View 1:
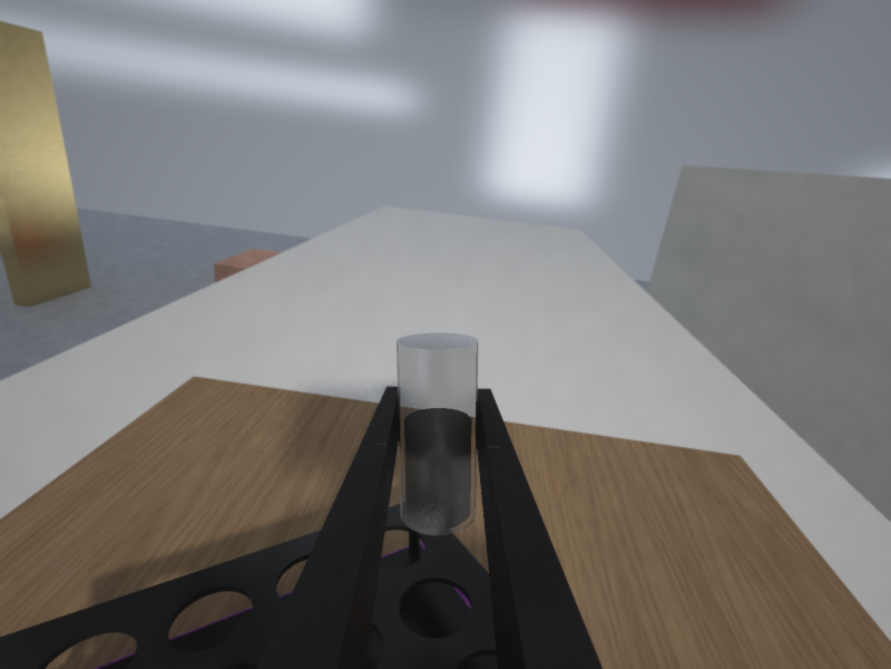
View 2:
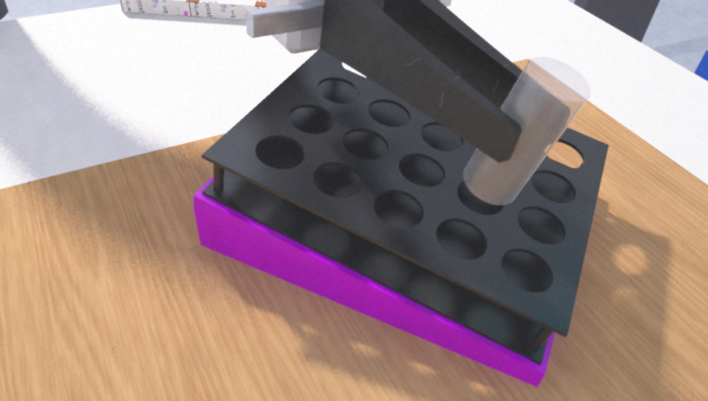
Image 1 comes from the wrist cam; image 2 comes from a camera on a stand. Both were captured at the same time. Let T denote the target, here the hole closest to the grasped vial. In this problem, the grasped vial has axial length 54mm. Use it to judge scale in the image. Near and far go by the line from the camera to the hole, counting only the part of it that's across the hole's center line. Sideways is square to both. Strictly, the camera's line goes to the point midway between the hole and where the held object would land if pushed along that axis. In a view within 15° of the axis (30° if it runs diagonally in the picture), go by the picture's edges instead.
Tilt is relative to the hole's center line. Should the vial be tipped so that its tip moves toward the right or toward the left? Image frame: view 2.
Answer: Its tip should move toward the right.

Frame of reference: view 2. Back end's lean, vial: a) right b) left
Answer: a

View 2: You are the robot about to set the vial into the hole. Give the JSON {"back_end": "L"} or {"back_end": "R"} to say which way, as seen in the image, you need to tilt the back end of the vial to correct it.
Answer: {"back_end": "L"}
